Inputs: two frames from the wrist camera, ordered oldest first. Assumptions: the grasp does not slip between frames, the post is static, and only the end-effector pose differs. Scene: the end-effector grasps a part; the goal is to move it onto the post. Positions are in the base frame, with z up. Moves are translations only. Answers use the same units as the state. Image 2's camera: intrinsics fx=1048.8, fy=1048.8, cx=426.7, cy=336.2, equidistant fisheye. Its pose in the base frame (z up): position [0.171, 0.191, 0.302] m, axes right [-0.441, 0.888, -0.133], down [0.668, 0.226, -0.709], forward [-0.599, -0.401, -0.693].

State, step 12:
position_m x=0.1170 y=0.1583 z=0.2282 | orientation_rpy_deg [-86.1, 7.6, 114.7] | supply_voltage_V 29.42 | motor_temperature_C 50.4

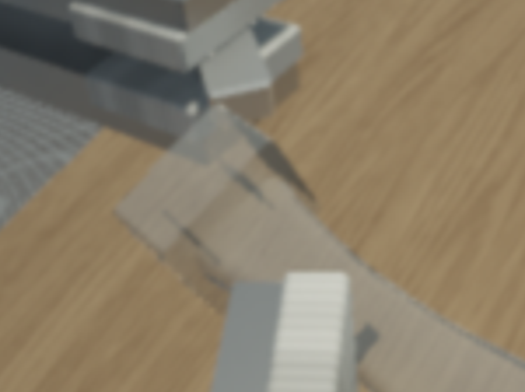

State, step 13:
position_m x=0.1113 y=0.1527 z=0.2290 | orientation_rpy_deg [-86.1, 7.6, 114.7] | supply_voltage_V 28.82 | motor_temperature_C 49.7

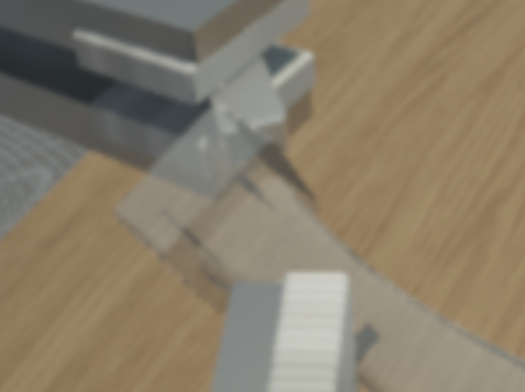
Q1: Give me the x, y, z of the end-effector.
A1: x=0.1113 y=0.1527 z=0.2290
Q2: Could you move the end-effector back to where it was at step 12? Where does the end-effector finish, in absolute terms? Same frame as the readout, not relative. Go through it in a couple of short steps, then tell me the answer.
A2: Now at x=0.1113 y=0.1527 z=0.2290
Move by x=0.0057 y=0.0056 z=-0.0008
x: 0.1113 + 0.0057 = 0.1170
y: 0.1527 + 0.0056 = 0.1583
z: 0.2290 - 0.0008 = 0.2282
Answer: x=0.1170 y=0.1583 z=0.2282
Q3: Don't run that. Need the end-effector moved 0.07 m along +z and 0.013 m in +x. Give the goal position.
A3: x=0.1243 y=0.1527 z=0.2990
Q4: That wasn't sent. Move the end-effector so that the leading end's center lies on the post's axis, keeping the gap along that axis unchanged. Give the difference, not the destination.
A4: x=-0.0064 y=0.0063 z=-0.0008
